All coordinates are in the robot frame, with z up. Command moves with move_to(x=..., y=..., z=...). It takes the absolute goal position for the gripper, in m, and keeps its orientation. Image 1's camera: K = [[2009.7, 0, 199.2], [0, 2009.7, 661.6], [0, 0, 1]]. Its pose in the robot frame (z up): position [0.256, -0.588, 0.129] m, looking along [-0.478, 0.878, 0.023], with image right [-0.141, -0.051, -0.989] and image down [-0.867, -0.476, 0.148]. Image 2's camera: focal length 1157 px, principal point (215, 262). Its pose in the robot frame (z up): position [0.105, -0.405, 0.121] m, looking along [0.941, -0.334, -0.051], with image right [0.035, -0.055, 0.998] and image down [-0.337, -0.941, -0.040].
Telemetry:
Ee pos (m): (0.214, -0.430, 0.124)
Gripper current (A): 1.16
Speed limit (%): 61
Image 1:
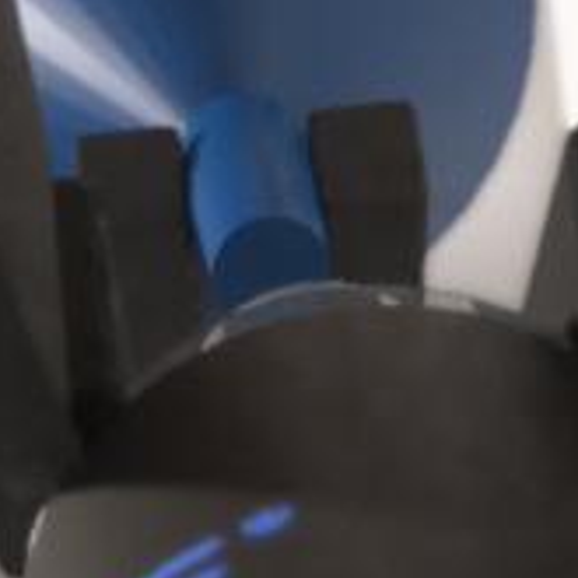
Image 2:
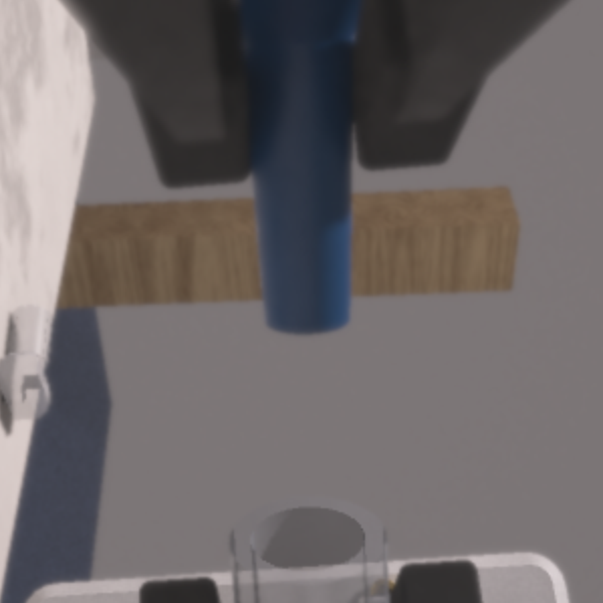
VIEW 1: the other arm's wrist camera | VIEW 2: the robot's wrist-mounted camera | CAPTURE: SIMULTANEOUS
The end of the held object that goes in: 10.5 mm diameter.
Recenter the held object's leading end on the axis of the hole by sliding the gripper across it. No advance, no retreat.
move_to(x=0.213, y=-0.430, z=0.123)
